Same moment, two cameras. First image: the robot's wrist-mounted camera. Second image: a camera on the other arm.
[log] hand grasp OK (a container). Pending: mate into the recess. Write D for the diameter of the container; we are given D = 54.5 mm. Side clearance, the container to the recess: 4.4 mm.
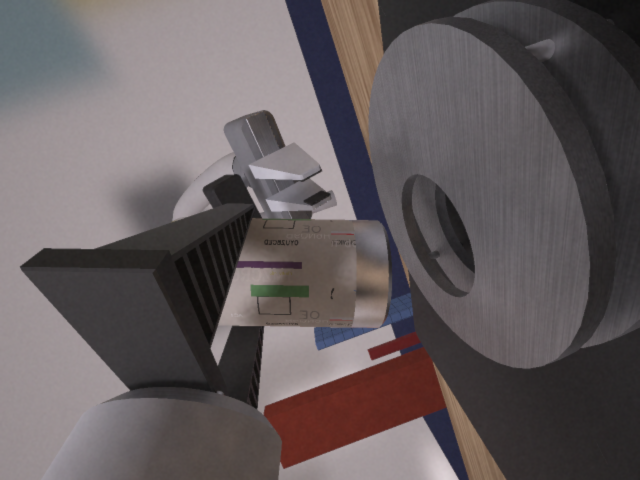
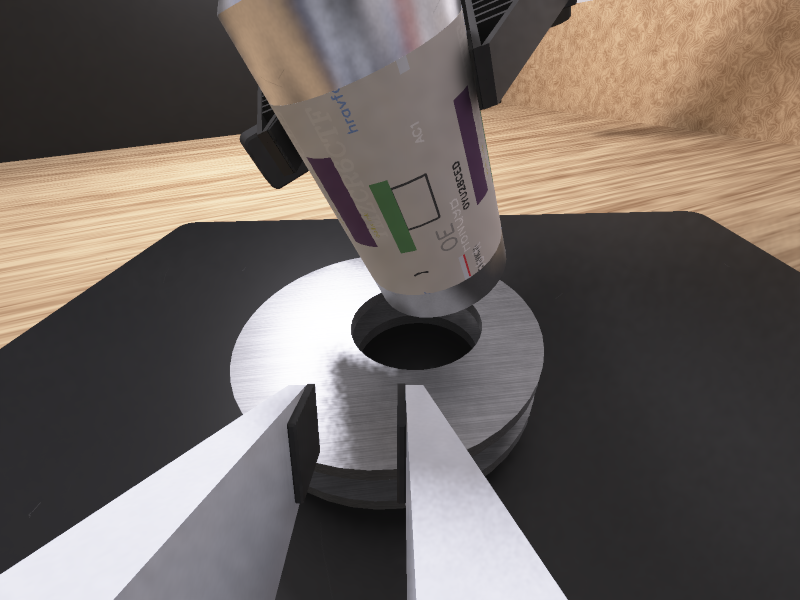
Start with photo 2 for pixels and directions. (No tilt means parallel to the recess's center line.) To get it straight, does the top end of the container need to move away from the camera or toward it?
Away
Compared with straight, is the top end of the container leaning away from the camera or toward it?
Toward
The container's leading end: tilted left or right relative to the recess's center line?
right
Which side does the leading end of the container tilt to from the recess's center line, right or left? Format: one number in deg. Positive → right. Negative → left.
16
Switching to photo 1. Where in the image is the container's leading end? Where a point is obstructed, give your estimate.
(379, 272)
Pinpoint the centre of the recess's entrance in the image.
(431, 236)
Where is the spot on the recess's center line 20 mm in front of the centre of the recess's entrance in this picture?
(393, 249)
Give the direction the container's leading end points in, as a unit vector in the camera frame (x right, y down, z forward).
[1.00, 0.02, 0.00]
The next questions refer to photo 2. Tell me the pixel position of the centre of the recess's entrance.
(415, 321)
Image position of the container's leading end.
(441, 269)
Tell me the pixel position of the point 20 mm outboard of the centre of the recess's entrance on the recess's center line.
(414, 287)
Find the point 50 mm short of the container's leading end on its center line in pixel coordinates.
(401, 164)
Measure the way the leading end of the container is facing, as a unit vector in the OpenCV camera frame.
[0.35, 0.63, 0.69]
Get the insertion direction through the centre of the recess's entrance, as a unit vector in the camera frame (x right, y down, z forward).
[0.06, 0.81, 0.58]
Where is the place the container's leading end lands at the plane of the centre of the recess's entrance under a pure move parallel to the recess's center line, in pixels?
(440, 322)
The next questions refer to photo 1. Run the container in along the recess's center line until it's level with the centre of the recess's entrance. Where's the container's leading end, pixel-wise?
(431, 253)
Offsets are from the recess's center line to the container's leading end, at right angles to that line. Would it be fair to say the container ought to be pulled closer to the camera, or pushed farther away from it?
pulled
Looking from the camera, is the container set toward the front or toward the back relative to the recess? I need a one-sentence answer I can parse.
It is set toward the back.
